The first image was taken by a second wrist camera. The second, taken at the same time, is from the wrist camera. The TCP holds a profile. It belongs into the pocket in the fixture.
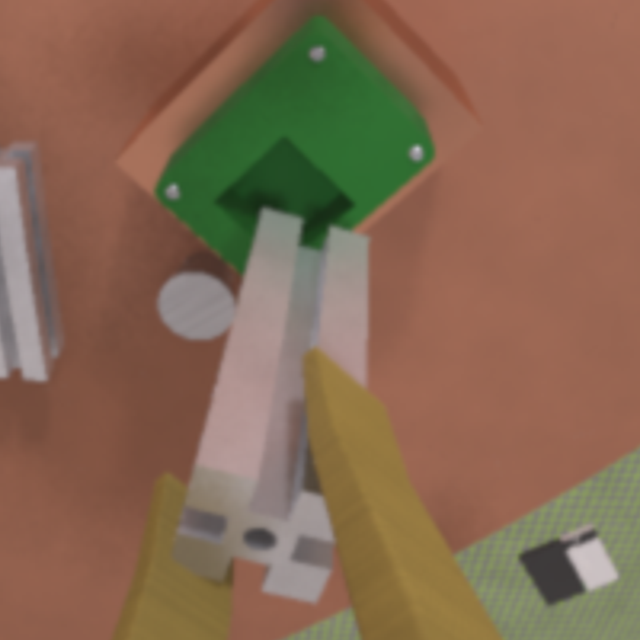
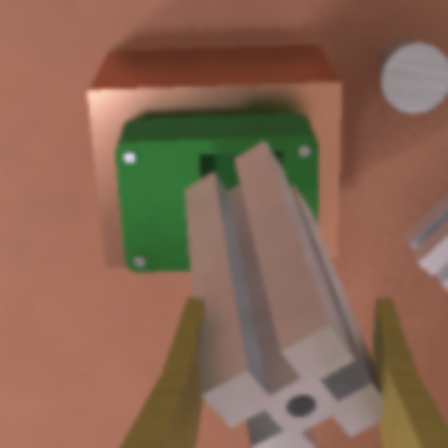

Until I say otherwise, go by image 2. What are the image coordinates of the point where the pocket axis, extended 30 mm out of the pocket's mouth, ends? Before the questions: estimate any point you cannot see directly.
[247, 230]

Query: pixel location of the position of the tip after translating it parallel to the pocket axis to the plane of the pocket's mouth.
[244, 167]

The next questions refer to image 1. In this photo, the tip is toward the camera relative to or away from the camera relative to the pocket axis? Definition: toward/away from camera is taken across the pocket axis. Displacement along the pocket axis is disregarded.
Away

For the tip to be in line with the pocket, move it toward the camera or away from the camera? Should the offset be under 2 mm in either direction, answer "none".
Toward

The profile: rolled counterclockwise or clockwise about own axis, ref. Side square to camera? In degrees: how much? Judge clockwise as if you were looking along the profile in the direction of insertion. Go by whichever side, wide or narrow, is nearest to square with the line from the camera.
Clockwise, 7°

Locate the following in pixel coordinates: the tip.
[302, 268]

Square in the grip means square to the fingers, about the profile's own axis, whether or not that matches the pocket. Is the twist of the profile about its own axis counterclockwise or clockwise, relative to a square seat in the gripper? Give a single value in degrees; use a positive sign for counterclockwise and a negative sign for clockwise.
+30

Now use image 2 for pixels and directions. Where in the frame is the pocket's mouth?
[243, 192]

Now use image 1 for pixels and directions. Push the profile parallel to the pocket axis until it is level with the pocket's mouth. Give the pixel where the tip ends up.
[305, 226]

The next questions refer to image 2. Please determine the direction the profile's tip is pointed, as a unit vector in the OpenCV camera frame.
[-0.15, -0.34, 0.93]

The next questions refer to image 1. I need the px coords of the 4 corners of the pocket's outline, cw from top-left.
[212, 201], [284, 135], [356, 204], [284, 267]

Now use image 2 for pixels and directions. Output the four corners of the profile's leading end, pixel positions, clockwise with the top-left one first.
[185, 189], [264, 140], [310, 211], [234, 256]

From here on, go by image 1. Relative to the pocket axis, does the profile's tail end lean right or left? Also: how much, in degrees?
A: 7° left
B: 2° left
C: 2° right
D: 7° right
B

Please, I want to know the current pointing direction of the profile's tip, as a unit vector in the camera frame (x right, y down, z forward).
[0.11, -0.44, 0.89]

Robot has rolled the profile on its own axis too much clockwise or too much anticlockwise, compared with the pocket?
anticlockwise

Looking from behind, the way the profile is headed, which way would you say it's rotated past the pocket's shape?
Counterclockwise.

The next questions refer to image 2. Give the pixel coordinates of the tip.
[248, 200]

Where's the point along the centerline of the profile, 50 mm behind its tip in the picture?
[268, 280]

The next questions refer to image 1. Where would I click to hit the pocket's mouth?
[284, 203]

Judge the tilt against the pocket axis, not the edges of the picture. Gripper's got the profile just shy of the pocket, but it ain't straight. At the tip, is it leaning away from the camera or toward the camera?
Toward

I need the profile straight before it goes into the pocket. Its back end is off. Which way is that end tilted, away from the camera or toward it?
Away from the camera.

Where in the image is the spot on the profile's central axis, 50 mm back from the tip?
[285, 374]

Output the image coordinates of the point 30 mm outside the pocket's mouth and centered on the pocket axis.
[278, 247]

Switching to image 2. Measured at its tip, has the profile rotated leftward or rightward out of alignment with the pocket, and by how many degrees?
Leftward, 3°

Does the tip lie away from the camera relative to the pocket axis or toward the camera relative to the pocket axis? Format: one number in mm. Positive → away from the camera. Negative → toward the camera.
-10

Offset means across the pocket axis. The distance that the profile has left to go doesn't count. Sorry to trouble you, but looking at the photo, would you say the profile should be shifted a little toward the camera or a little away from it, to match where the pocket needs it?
away
